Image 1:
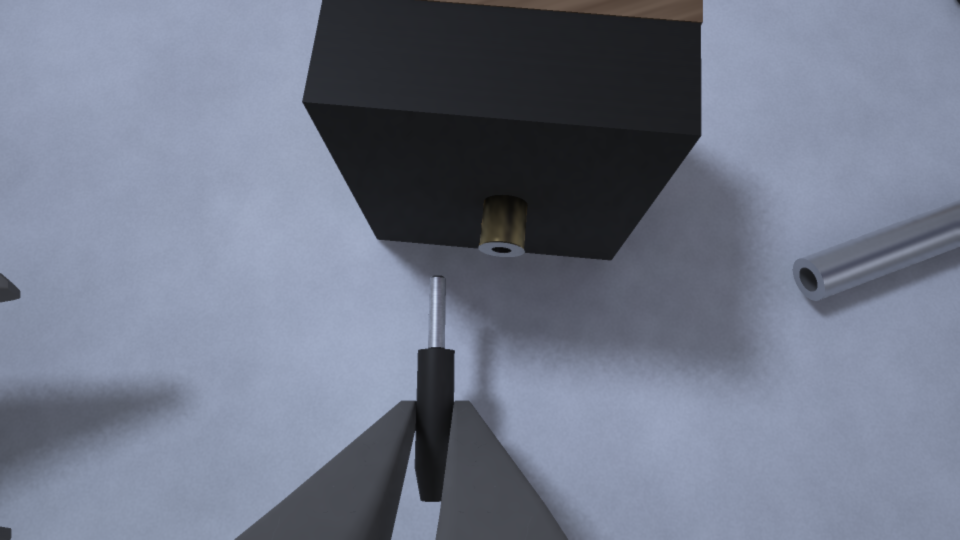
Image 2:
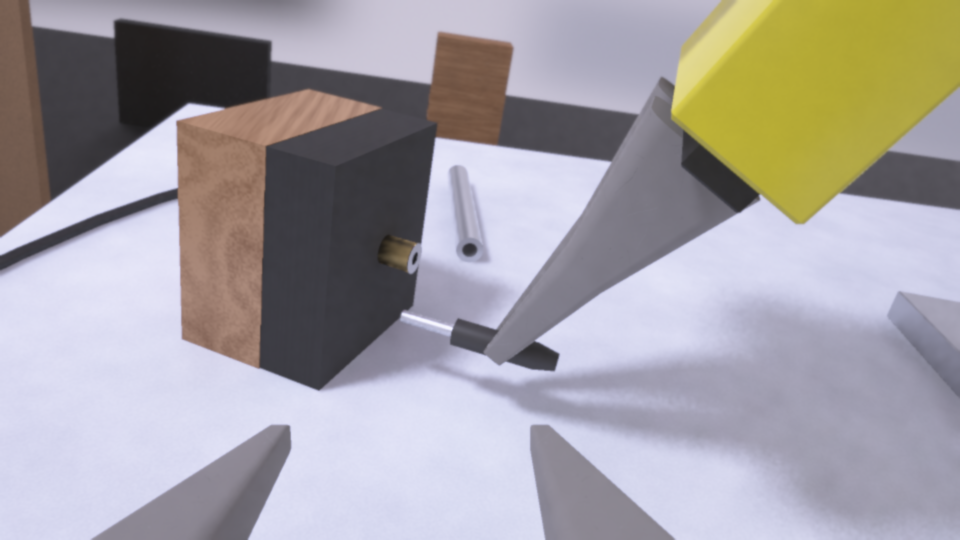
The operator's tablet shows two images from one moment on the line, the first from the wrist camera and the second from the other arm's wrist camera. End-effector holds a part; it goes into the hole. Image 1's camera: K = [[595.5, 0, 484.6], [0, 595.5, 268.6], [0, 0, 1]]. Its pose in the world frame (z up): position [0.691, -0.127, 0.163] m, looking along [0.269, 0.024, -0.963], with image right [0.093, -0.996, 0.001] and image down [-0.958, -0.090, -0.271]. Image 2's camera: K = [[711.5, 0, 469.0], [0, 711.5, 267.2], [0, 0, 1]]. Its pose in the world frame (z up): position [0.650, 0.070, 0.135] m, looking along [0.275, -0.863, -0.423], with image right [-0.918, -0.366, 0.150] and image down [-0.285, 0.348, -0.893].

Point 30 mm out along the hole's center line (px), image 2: [499, 285]
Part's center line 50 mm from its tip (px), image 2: [553, 361]
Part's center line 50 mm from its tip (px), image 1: [433, 494]
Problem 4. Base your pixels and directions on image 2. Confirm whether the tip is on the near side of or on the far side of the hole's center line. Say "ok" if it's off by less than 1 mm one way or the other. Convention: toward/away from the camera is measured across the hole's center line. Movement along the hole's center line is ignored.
Near side
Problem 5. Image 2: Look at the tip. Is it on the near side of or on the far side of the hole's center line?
Near side
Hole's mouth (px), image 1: [501, 249]
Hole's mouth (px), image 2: [414, 258]
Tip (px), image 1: [437, 276]
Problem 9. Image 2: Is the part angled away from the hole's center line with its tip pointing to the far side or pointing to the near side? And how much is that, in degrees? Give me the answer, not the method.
Near side, 5 degrees
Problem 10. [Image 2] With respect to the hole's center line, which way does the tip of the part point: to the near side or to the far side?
Near side
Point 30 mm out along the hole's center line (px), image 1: [489, 385]
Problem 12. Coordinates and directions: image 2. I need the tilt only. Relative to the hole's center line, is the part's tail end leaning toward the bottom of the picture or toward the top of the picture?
Up
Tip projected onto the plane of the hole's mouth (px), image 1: [439, 260]
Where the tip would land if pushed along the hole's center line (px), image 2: [389, 311]
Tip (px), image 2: [401, 315]
